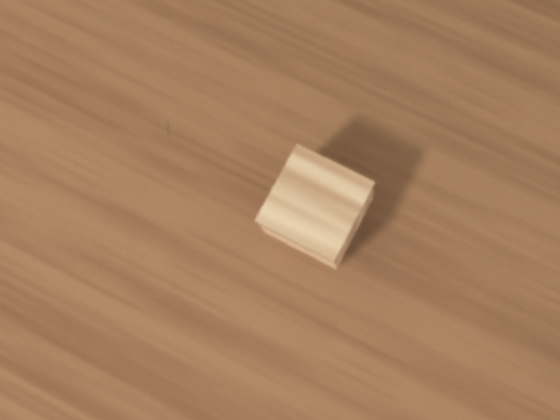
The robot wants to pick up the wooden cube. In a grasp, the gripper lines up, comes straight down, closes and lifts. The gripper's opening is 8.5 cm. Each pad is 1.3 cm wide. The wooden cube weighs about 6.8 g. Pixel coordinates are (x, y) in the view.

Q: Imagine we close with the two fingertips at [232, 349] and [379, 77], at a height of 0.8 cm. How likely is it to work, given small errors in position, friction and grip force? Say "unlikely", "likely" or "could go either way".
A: likely
